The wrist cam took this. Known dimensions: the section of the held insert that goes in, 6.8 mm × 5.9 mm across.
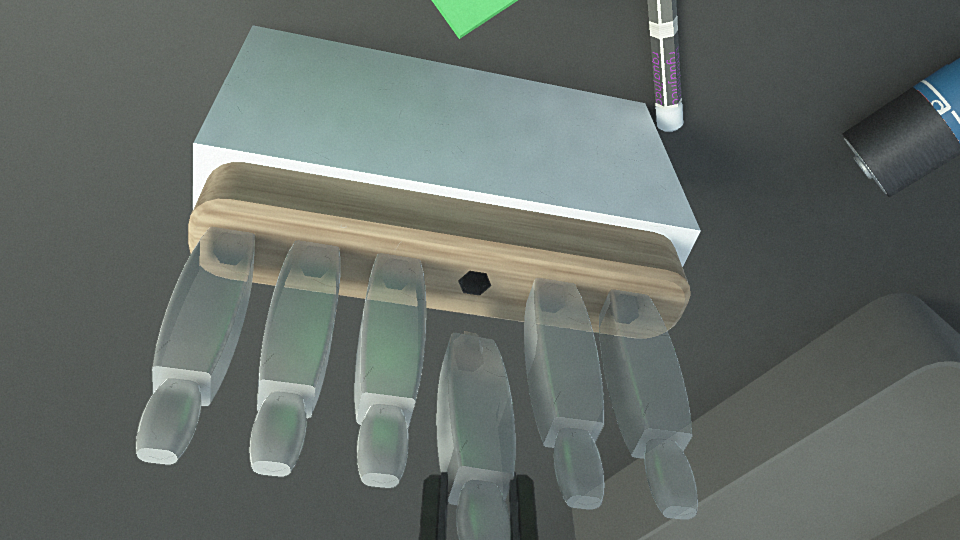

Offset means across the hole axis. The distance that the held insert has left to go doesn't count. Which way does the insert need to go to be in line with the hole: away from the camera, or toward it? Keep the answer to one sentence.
It needs to go toward the camera.

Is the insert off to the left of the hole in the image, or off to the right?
It's off to the left.

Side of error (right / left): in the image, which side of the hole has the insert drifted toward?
Left

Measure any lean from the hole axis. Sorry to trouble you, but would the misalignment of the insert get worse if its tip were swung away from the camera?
Yes

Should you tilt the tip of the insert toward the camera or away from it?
toward

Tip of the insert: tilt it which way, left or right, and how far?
2° to the right

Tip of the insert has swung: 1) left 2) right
1

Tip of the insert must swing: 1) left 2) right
2
